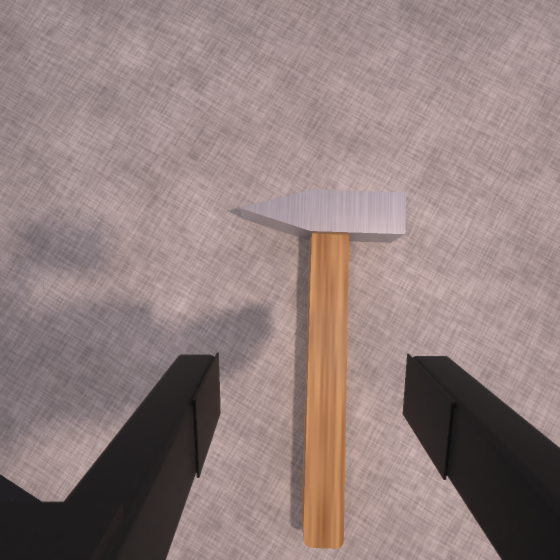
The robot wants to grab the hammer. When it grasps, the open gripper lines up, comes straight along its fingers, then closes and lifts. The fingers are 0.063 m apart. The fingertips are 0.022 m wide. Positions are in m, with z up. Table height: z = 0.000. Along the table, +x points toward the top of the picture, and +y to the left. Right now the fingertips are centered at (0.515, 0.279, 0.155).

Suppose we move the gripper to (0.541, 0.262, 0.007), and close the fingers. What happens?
It swings in the fingers, since they grip too far from its center of mass.

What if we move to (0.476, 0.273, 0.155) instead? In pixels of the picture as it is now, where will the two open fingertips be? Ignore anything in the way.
(235, 502) and (426, 504)

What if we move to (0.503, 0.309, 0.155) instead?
(131, 417) and (317, 419)
